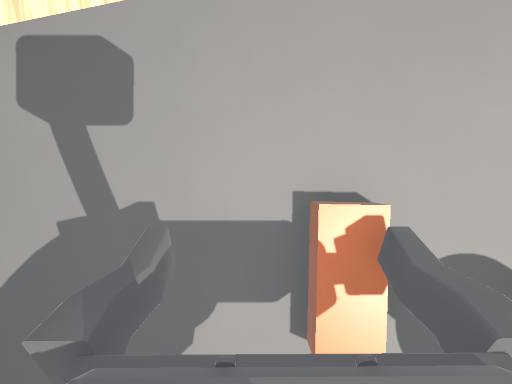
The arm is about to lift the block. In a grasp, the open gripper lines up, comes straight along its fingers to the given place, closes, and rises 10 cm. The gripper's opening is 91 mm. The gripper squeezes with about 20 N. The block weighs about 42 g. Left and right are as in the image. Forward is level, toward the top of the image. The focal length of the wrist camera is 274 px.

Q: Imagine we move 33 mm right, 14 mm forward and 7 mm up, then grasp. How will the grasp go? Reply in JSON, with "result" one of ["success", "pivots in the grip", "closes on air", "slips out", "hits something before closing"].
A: {"result": "closes on air"}

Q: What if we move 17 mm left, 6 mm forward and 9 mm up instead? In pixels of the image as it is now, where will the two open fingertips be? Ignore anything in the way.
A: [121, 234] and [349, 233]
